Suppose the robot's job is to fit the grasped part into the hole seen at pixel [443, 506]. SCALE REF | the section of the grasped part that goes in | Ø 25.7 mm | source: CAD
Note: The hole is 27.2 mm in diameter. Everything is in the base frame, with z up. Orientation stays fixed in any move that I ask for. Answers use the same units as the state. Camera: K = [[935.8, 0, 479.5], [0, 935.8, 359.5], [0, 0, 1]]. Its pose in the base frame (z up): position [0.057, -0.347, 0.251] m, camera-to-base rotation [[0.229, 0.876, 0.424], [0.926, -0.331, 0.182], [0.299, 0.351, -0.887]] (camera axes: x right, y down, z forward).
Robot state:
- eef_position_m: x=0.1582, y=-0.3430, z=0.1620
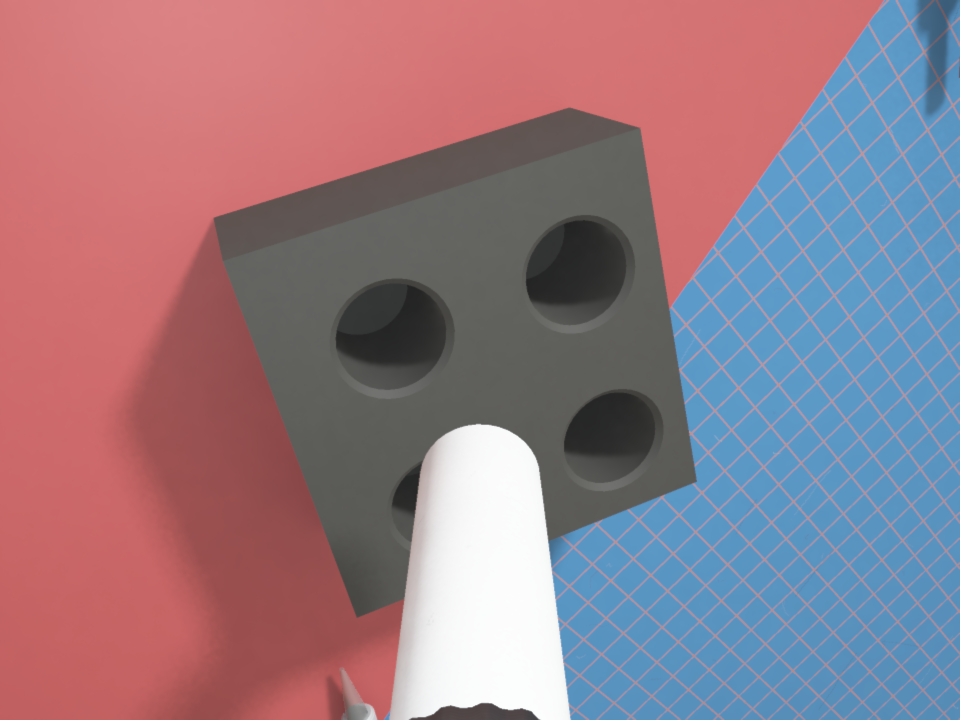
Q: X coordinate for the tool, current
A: 0.1582 m
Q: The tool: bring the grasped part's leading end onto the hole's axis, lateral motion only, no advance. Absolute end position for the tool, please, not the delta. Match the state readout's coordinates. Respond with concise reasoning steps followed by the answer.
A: Now at x=0.1582, y=-0.3430, z=0.1620
Move by x=0.0272, y=-0.0053, z=0.0000
x: 0.1582 + 0.0272 = 0.1854
y: -0.3430 - 0.0053 = -0.3483
z: 0.1620 + 0.0000 = 0.1620
So: x=0.1854, y=-0.3483, z=0.1620
